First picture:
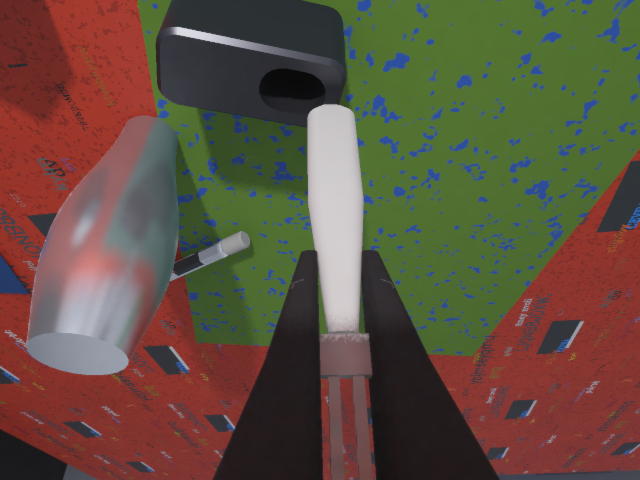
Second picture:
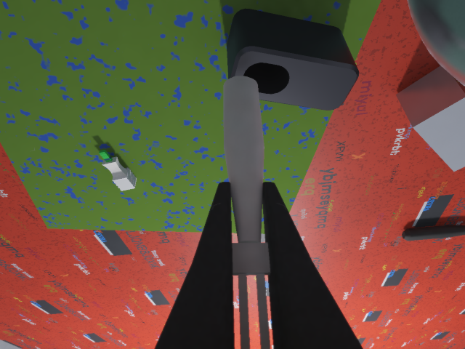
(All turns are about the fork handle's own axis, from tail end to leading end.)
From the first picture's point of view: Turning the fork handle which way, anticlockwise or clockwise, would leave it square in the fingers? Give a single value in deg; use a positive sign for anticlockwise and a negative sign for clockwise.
0.0
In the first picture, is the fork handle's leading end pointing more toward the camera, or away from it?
Away
